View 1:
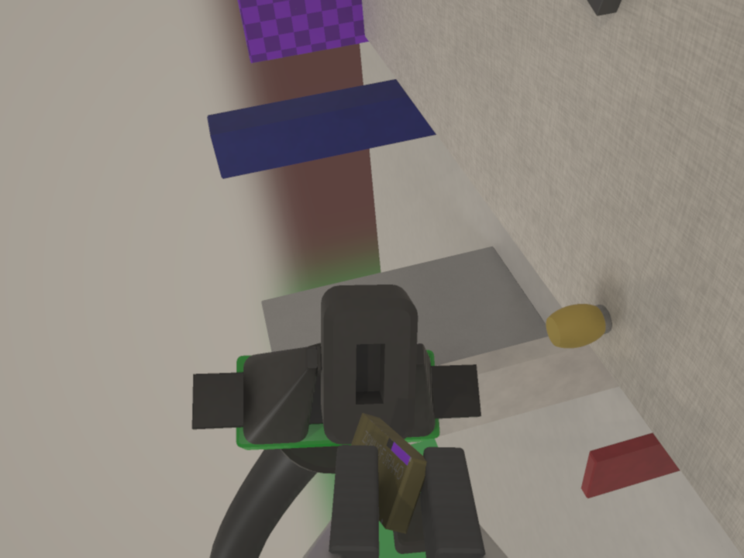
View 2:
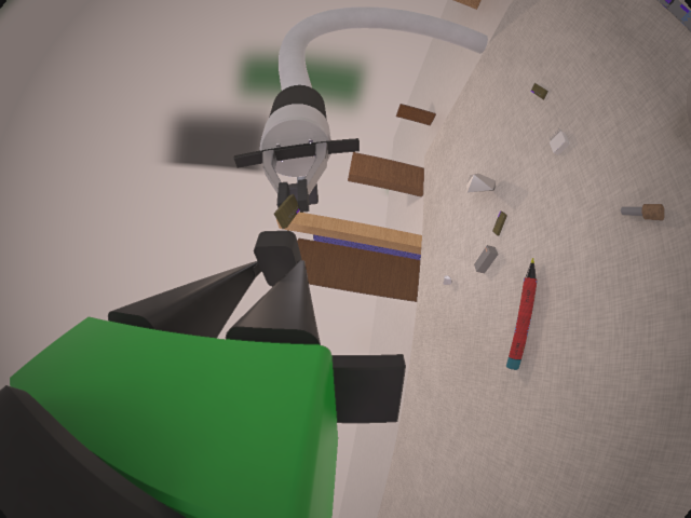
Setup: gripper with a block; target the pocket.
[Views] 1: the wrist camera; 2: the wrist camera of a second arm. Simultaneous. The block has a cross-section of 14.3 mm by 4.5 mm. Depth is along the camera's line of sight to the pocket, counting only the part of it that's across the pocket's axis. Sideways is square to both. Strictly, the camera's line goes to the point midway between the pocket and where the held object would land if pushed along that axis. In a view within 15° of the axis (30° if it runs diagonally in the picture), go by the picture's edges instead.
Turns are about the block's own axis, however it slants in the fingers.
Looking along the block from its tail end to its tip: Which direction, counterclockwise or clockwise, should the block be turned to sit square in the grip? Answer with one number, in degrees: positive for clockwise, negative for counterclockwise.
-19

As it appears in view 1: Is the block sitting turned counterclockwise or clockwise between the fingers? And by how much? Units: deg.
clockwise, 19°

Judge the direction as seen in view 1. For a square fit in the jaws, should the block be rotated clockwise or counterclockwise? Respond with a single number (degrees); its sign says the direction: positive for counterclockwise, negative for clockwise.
19

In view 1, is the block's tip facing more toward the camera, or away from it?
away

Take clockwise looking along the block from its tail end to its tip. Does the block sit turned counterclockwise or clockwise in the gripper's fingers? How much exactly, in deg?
clockwise, 19°
